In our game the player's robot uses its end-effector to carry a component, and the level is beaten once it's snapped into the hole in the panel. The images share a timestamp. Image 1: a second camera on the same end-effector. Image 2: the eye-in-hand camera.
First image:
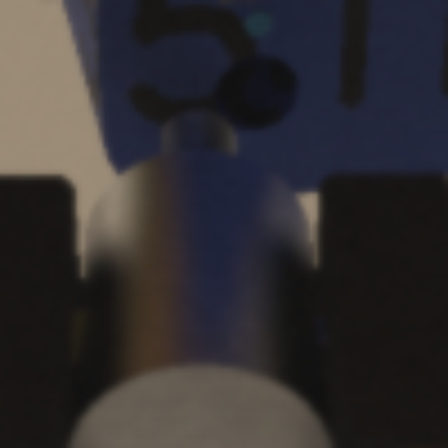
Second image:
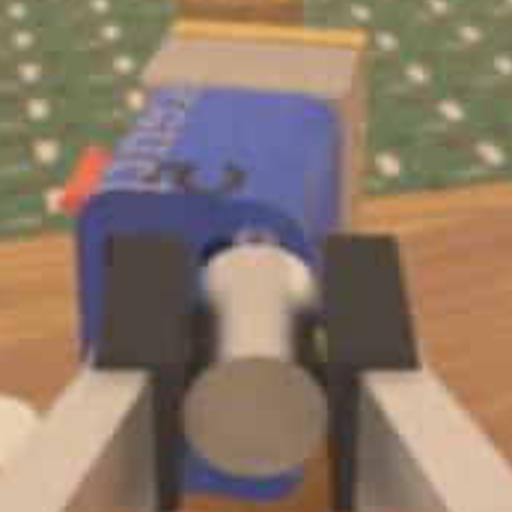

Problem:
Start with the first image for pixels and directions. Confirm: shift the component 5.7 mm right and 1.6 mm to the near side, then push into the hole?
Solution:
No. Tilt the component's tail end 10° right and 4° to the far side, pivoting on its tip. Then make that move, and guide it straight in.
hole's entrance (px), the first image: [256, 93]
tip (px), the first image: [197, 140]
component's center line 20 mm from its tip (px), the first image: [198, 289]
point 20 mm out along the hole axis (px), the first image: [317, 235]
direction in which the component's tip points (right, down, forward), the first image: [-0.02, -0.62, 0.79]
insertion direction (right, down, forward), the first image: [-0.20, -0.61, 0.77]
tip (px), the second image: [255, 244]
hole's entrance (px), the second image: [222, 259]
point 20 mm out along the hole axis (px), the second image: [190, 337]
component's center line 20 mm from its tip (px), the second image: [255, 323]
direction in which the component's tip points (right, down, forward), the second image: [0.00, -0.36, 0.93]
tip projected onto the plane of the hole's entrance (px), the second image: [256, 241]
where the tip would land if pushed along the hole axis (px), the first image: [196, 136]
